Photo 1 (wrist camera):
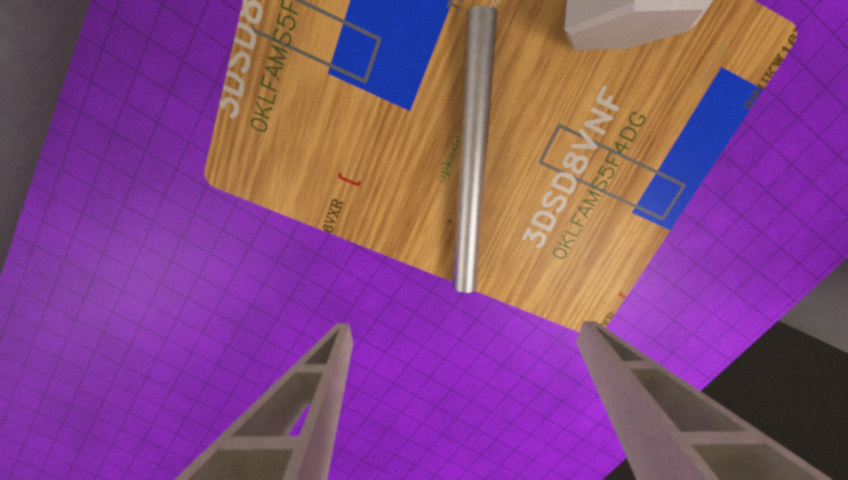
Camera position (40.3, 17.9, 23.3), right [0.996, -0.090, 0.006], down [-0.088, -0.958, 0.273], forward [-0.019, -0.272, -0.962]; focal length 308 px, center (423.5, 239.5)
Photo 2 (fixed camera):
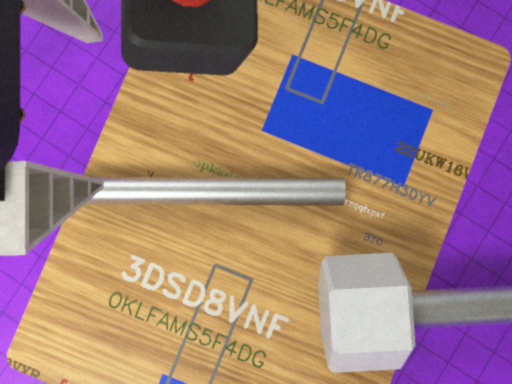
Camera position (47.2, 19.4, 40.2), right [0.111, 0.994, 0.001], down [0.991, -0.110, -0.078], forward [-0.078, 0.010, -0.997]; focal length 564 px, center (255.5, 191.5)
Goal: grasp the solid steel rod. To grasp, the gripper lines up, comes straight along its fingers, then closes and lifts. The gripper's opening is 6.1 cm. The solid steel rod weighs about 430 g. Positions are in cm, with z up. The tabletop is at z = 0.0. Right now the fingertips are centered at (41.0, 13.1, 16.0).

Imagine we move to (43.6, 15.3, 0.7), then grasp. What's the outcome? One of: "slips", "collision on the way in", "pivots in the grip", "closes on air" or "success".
success
